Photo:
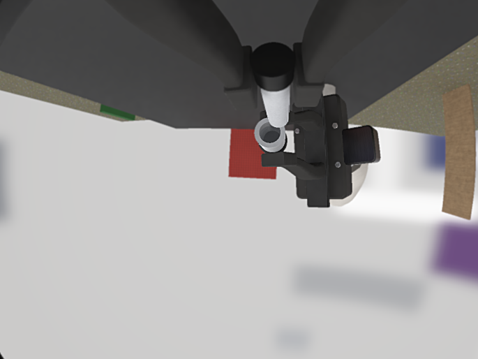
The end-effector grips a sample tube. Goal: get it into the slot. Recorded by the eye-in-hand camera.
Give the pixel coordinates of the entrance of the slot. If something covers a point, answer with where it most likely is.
(269, 132)

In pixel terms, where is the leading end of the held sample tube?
(278, 118)

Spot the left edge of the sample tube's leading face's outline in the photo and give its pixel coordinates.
(269, 118)

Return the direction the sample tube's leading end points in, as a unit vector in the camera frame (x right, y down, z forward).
[0.03, 0.10, 0.99]

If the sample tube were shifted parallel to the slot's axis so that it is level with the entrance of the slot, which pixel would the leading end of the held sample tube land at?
(278, 118)

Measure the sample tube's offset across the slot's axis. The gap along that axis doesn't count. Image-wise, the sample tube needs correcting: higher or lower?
Lower

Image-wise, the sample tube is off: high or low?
High

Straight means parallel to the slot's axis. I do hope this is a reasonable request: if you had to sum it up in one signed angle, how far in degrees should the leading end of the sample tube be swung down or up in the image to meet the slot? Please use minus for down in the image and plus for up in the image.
+4°

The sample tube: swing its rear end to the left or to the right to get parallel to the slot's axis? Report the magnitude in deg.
0 degrees
